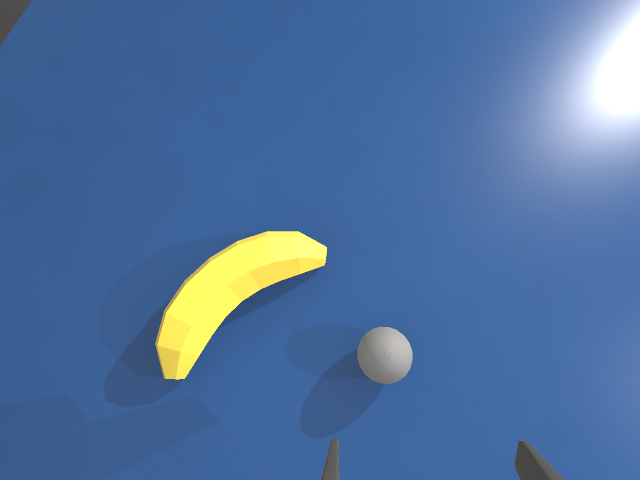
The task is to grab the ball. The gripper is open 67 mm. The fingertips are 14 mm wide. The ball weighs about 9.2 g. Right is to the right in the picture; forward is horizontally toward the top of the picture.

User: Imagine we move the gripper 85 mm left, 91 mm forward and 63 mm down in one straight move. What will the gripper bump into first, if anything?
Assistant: The banana

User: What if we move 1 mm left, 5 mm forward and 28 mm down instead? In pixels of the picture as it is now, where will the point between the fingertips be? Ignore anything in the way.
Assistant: [408, 426]

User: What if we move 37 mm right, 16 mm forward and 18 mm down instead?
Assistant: [498, 401]

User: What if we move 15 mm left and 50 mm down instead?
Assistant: [372, 430]

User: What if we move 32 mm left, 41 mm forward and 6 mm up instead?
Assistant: [340, 338]

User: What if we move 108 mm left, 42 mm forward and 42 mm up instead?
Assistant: [101, 327]
